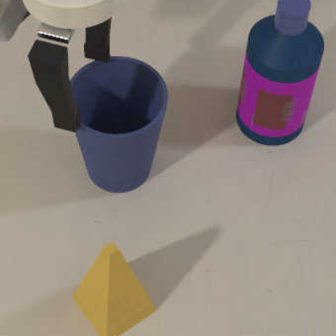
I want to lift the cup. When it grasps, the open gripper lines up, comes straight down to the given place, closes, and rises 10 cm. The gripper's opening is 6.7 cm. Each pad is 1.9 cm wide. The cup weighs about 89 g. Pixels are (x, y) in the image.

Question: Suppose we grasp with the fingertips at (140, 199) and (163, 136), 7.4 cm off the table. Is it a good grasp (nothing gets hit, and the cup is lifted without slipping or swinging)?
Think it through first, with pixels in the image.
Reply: Way in: a finger hits the cup at (163, 111).
Answer: No.
